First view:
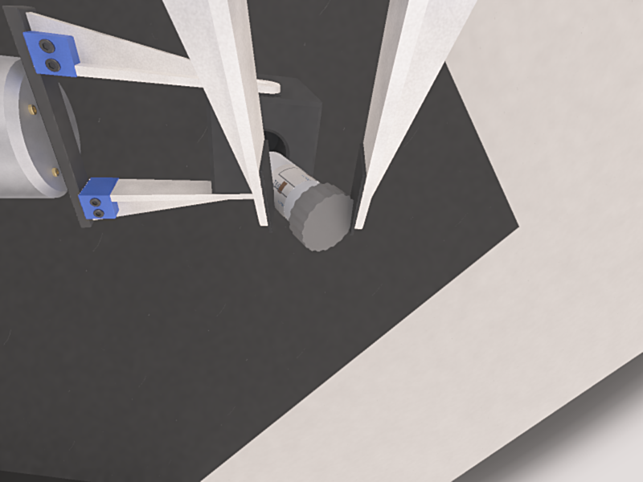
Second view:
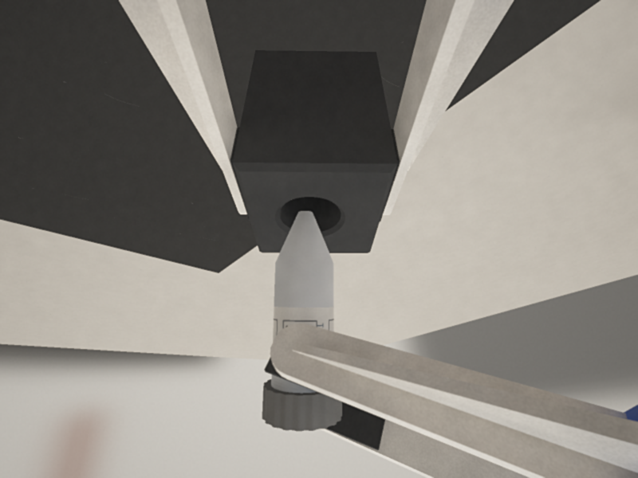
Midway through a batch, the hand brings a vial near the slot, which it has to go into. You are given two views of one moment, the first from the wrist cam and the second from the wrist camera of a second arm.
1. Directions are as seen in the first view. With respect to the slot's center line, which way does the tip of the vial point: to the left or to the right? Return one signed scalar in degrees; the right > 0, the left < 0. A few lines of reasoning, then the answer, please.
Tip at [252, 158]
50 mm back along its center line: [292, 192]
If it were straight, that would be at [259, 194]
The difference has a component of 32.8 px to the right
At about 1.87 px/mm, that's 32.8 / 1.87 = 17.5 mm
Its rear end leans asin(17.5 / 50) = 20° that way, so its tip points to the left
Answer: -20
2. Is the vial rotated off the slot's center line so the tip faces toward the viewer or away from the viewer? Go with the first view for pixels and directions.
toward
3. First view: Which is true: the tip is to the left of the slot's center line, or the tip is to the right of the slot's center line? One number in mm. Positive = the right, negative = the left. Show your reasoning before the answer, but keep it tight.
Tip at [252, 158], slot at [264, 154]
Gap along the axis ≈ 2.2 mm
Pushed straight in, it lands at [251, 157]
Its miss has a component of 12.8 px to the left
Scale that way ≈ 1.54 px/mm
Offset = 12.8 / 1.54 = 8.3 mm
Answer: -8.3
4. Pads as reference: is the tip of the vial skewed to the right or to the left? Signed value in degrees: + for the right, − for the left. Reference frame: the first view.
-35
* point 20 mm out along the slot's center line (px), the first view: [267, 166]
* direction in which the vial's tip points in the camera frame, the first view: [-0.58, -0.54, 0.61]
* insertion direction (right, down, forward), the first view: [-0.25, -0.59, 0.77]
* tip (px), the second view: [305, 212]
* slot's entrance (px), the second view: [310, 219]
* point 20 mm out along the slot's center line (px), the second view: [309, 255]
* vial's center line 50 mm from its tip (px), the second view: [303, 326]
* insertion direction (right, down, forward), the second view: [0.00, -0.85, 0.53]
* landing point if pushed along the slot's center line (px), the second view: [305, 209]
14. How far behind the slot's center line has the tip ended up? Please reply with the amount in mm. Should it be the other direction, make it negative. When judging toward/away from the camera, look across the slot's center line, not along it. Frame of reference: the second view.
-8.0
